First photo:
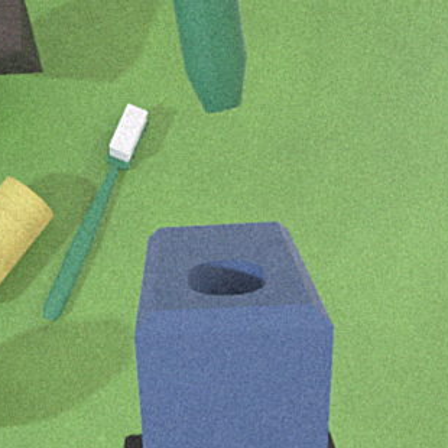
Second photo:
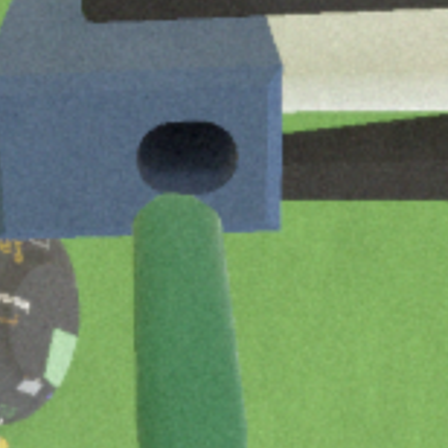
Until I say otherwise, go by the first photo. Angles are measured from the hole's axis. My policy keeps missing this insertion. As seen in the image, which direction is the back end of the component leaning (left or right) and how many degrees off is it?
Left, 8 degrees
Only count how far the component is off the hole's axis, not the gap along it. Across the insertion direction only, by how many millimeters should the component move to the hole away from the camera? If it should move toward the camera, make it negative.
-1.6 mm
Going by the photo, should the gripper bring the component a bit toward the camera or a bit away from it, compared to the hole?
A bit toward the camera, 1.6 mm.
